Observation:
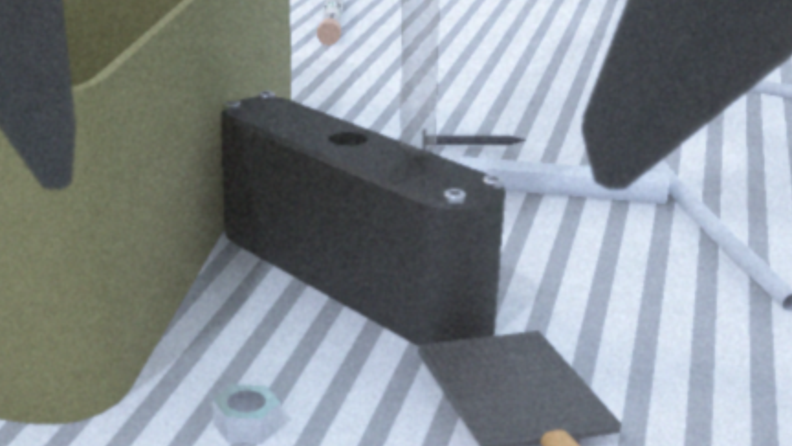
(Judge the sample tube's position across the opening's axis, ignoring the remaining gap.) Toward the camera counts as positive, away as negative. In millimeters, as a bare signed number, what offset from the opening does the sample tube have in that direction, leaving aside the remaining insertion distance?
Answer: 11.6
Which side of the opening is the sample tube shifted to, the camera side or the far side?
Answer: The camera side, 11.6 mm.
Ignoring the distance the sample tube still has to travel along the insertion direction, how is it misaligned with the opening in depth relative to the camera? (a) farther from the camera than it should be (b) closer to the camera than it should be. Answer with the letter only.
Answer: b
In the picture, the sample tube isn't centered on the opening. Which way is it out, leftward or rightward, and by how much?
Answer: Rightward, 17.9 mm
